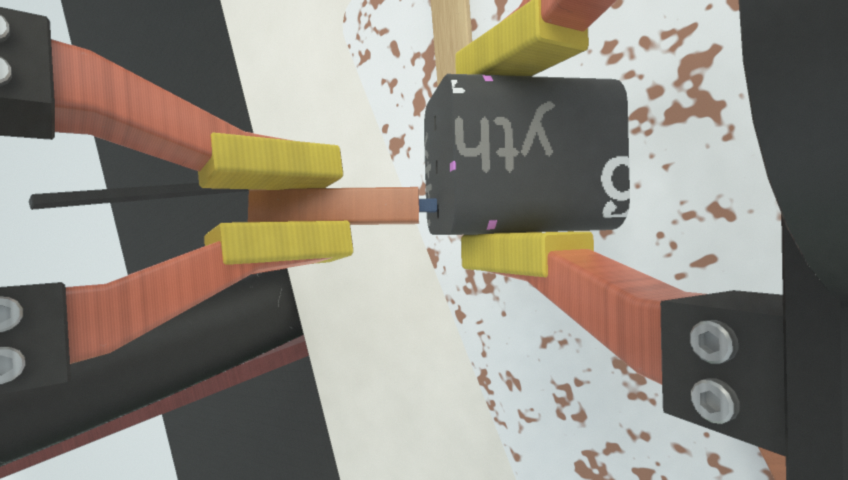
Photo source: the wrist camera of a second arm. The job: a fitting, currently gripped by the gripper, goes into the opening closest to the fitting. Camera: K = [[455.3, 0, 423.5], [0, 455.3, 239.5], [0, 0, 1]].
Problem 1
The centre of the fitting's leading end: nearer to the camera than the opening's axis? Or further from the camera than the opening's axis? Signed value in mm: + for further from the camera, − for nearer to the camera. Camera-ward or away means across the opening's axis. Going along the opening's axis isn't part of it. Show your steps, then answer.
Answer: Tip at x=436, y=205, opening at x=437, y=211
Gap along the axis ≈ 0.4 mm
Pushed straight in, it lands at x=438, y=205
Its miss has a component of 0.5 px nearer to the camera
Scale that way ≈ 0.74 px/mm
Offset = 0.5 / 0.74 = 0.7 mm
Answer: -0.7

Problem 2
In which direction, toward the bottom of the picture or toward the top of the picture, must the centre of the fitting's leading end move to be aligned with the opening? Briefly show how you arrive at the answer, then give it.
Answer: Tip at x=436, y=205, opening at x=437, y=211
Gap along the axis ≈ 0.4 mm
Pushed straight in, it lands at x=438, y=205
Its miss has a component of 6.0 px toward the top of the picture
Scale that way ≈ 3.65 px/mm
Offset = 6.0 / 3.65 = 1.6 mm
Answer: down

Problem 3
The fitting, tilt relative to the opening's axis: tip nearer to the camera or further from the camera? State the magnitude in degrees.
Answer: 10° nearer

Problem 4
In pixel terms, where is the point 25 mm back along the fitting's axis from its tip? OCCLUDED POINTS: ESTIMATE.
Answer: x=345, y=206
